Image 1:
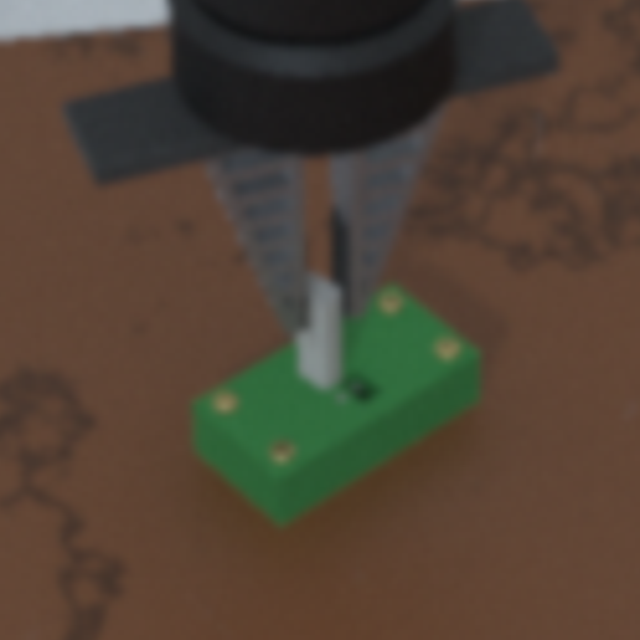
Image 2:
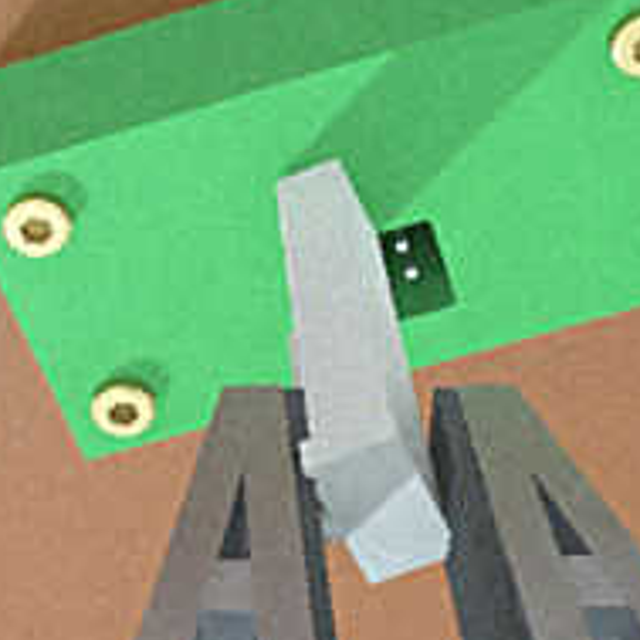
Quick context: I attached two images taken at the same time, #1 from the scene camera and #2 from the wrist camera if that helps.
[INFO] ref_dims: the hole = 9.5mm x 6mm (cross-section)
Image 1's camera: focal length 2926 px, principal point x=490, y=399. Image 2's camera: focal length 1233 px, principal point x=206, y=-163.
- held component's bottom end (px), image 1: x=320, y=375
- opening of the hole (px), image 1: x=360, y=386
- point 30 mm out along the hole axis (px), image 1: x=359, y=293
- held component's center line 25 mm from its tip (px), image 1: x=318, y=298
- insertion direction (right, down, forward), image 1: [-0.02, 0.69, 0.72]
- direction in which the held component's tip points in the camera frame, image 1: [-0.02, 0.69, 0.72]
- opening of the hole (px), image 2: x=410, y=272
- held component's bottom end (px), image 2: x=326, y=209
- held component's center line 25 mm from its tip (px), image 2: x=374, y=464
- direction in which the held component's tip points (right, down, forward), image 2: [-0.03, -0.36, 0.93]
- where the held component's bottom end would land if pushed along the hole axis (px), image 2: x=326, y=208
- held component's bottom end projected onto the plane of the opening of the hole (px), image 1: x=320, y=376
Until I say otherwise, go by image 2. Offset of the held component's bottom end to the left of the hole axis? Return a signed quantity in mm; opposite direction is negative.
+5.6
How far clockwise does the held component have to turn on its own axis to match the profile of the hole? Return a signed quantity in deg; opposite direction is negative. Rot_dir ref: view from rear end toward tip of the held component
+7
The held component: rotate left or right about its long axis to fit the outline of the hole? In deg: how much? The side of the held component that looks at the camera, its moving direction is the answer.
right, 7°
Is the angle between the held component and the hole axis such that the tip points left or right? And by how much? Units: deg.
0°
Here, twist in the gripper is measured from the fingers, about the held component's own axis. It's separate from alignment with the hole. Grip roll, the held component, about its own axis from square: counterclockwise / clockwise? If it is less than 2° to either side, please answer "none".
counterclockwise
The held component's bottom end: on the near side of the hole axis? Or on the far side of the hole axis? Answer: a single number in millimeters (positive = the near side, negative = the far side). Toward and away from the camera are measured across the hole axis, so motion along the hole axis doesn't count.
+8.1
